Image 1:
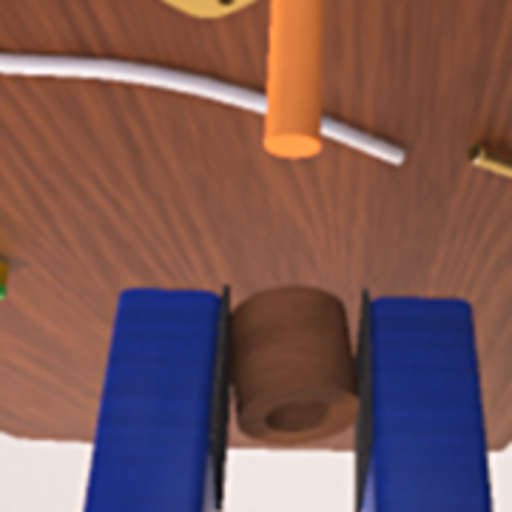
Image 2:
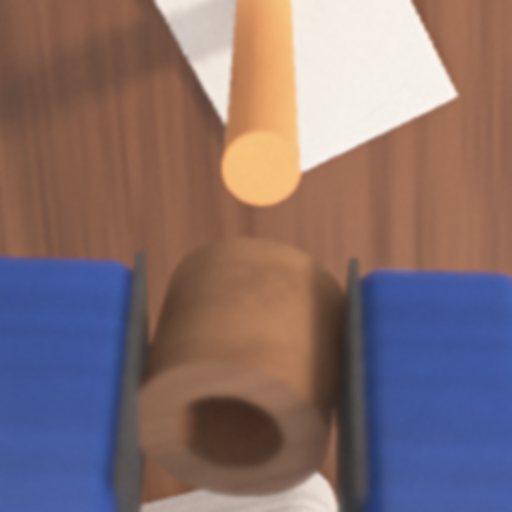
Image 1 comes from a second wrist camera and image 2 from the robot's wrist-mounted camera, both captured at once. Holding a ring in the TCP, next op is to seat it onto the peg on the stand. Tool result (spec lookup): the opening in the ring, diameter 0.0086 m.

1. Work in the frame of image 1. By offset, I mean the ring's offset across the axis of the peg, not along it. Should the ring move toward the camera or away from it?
away
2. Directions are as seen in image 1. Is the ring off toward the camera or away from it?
toward
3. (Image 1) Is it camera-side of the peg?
Yes.
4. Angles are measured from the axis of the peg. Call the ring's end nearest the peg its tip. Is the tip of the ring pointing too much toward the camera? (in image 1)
No
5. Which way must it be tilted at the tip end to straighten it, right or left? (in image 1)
right
